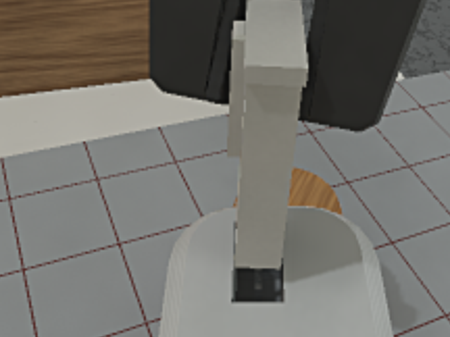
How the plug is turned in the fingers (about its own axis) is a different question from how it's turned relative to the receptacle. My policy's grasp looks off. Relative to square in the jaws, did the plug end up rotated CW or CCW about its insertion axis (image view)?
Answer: CCW
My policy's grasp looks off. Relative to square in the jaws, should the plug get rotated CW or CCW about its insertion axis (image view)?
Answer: CW
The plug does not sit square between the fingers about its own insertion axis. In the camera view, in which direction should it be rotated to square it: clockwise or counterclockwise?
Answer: Clockwise
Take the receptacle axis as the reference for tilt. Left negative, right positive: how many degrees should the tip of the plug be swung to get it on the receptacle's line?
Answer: 4°
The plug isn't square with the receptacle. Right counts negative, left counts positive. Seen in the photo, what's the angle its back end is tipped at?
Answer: -4°
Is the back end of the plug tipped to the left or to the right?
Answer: right
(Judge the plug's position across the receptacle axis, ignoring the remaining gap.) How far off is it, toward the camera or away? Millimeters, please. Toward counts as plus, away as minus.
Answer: -1.6 mm
